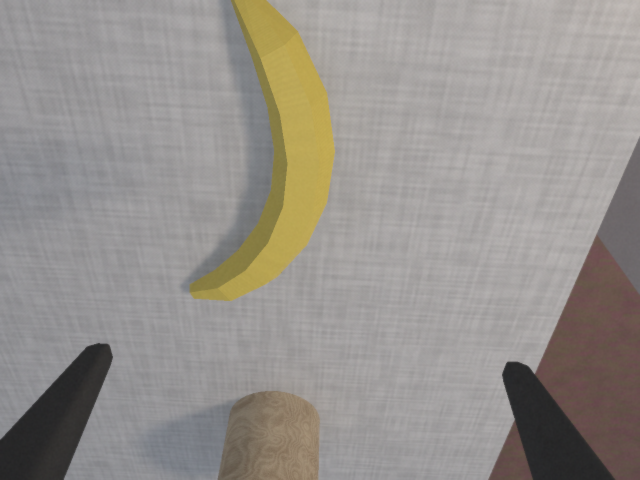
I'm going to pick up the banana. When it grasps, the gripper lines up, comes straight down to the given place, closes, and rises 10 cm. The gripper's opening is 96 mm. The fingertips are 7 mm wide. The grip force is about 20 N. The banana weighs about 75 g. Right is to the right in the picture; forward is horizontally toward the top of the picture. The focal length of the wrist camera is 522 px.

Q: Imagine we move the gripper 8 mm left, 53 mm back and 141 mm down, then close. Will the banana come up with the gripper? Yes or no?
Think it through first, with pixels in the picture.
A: Open fingertips: (212, 215) and (395, 223)
Their height above the table: 10 mm
Way in: clear.
The fingers overlap it by 15 mm from their tips.
Width at the pads: 30 mm
Once gripped, the pads press on it about 15° from head-on.
Weight: about 75 g
Center of mass: (277, 190), 19 mm horizontally from the middle of where it's gripped
The pads can hold that.
Answer: Yes

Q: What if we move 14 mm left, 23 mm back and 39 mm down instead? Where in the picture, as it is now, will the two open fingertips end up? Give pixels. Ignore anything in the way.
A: (126, 309) and (416, 322)

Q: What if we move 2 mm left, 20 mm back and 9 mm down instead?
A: (133, 374) and (474, 389)
